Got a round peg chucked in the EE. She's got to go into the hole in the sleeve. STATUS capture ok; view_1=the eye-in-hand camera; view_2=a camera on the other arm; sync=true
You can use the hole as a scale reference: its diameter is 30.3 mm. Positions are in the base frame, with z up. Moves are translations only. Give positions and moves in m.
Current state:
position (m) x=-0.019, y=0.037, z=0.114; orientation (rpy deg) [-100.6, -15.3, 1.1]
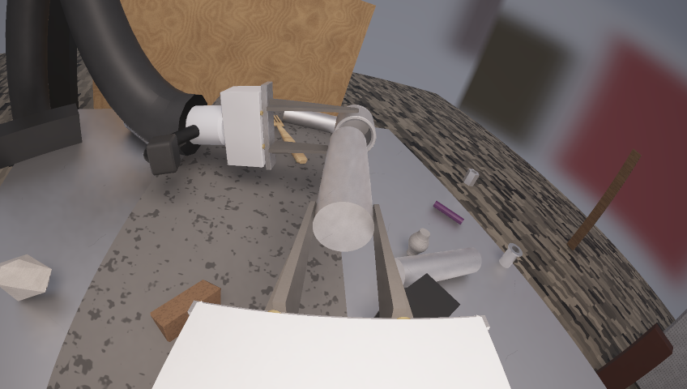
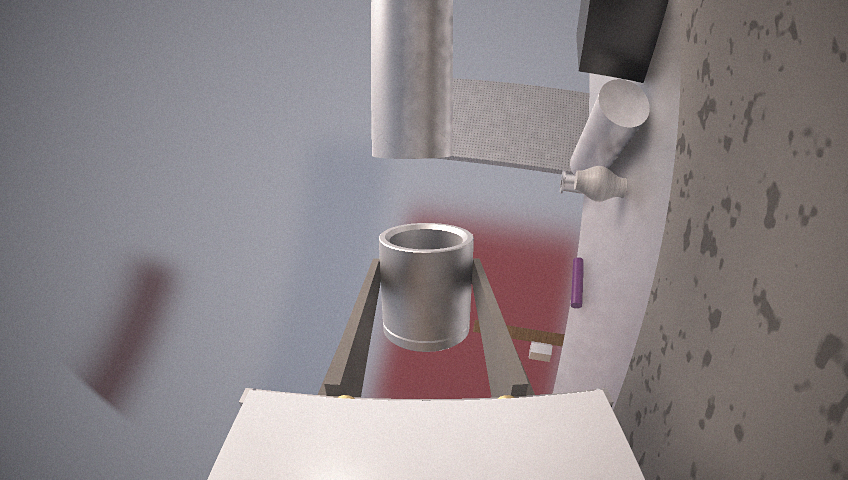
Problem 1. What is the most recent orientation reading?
[-100.6, -15.3, 1.1]
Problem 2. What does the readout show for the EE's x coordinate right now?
-0.019 m
